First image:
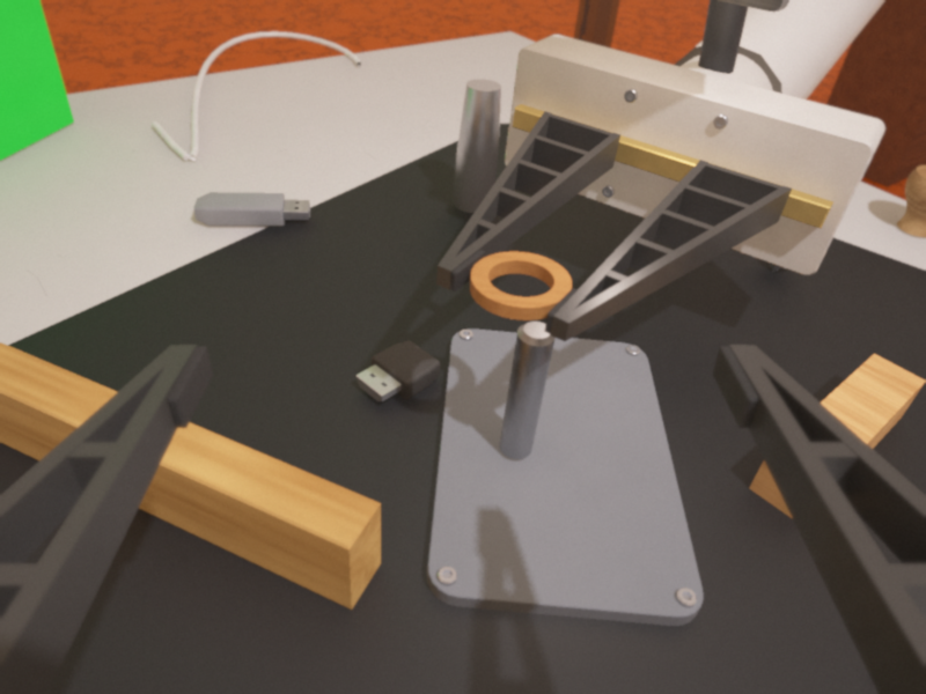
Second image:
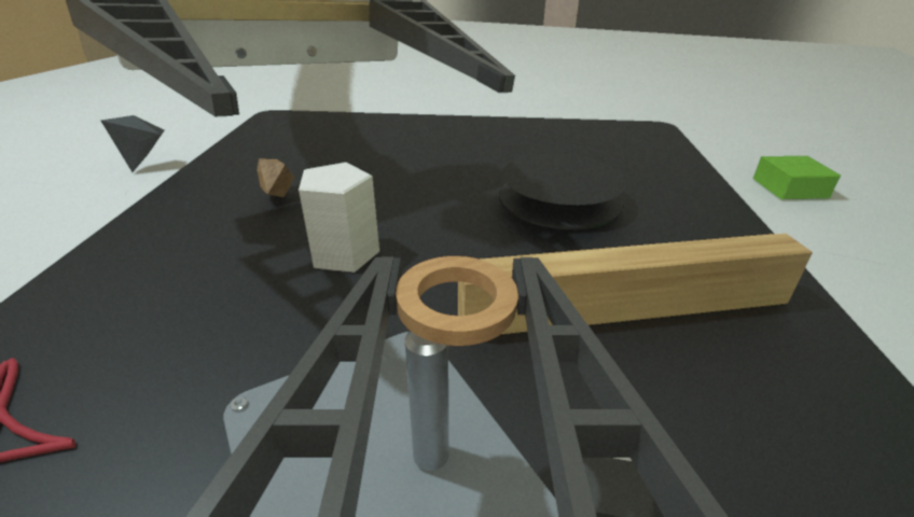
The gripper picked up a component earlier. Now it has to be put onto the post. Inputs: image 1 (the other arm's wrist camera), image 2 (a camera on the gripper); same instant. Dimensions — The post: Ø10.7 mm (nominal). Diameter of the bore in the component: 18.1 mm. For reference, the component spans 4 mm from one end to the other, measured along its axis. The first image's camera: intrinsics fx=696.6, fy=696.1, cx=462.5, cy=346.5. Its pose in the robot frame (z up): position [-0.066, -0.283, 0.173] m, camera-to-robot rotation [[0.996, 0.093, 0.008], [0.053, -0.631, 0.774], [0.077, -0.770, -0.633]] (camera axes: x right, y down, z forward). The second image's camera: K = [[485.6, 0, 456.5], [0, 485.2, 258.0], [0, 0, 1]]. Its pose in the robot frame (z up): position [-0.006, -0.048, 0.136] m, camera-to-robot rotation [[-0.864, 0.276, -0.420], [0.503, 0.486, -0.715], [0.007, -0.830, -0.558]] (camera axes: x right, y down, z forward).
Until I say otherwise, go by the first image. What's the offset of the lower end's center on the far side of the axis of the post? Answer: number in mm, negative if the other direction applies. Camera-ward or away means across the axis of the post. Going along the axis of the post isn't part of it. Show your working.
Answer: The first image: lower end at (519, 291), post at (537, 329)
The second image: lower end at (456, 304), post at (426, 334)
Let g be the gap along the axis, d the offset away from the first image's camera, and s the offset to the right in the first image
s ≈ -6.6 mm
In the first image it looks 9.6 mm out along the axis: 0.8 g + 0.6 d + 0.01 s = 9.6
In the second image it looks 6.5 mm out along the axis: 0.73 g - 0.64 d - 0.22 s = 6.5
Solving: g = 9.7 mm, d = 3.2 mm
Answer: 3.2
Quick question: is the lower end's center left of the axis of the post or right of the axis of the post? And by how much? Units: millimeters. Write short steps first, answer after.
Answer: Lower end at (519, 291), post at (537, 329)
Gap along the axis ≈ 9.7 mm
Pushed straight on, it lands at (515, 319)
Its miss has a component of 23.4 px left
Scale that way ≈ 3.56 px/mm
Offset = 23.4 / 3.56 = 6.6 mm
Answer: 6.6 mm left
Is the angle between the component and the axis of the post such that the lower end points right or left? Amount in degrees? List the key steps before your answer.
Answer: Lower end at (519, 291)
10 mm back along its center line: (523, 260)
If it were straight, that would be at (524, 260)
The difference has a component of 0.8 px left
At about 3.76 px/mm, that's 0.8 / 3.76 = 0.2 mm
Its top leans asin(0.2 / 10) = 1° that way, so its lower end points right
Answer: 1° right
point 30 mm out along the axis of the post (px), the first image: (554, 236)
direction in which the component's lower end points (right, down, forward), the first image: [-0.06, 0.78, 0.63]
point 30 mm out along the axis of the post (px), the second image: (422, 228)
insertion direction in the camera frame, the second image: [-0.01, 0.83, 0.56]
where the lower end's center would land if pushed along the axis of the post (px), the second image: (456, 335)
